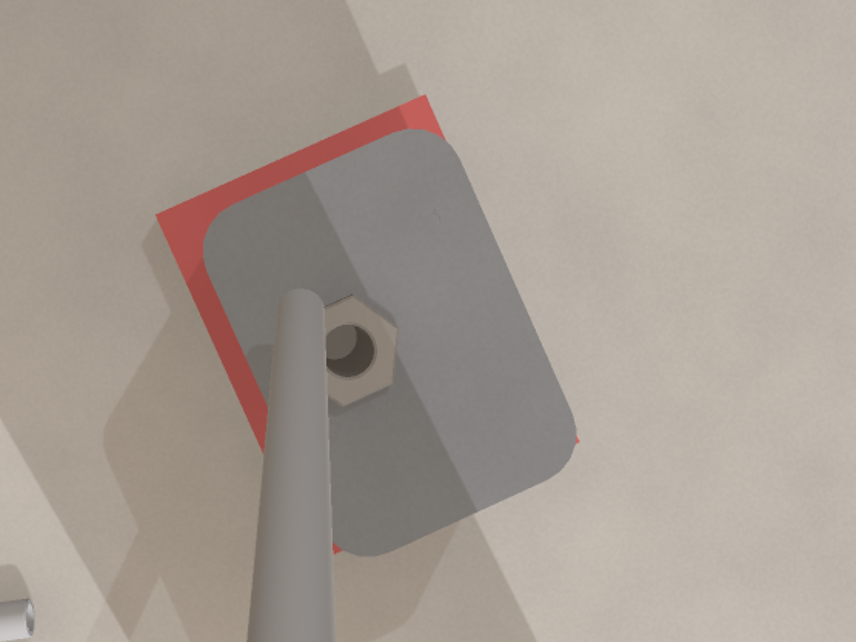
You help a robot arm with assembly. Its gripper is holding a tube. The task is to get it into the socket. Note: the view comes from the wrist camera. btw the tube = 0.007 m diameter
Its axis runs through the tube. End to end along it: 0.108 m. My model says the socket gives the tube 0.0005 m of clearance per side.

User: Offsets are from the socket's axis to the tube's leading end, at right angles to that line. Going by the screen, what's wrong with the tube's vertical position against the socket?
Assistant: It's high

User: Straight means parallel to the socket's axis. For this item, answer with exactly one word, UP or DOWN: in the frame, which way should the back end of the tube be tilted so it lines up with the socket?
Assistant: UP

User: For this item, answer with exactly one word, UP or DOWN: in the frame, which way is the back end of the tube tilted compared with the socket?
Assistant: DOWN

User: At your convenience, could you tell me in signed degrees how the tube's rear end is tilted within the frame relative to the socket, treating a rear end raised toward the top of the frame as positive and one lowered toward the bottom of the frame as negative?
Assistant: -18.5°

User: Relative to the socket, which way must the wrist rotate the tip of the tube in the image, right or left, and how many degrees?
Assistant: Left, 2.9 degrees

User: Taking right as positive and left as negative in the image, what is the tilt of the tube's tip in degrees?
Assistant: 2.9°

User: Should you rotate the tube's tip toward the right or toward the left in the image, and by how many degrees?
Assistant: Toward the left, 2.9°

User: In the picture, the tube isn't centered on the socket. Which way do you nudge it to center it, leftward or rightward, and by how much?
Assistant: Rightward, 7.5 mm
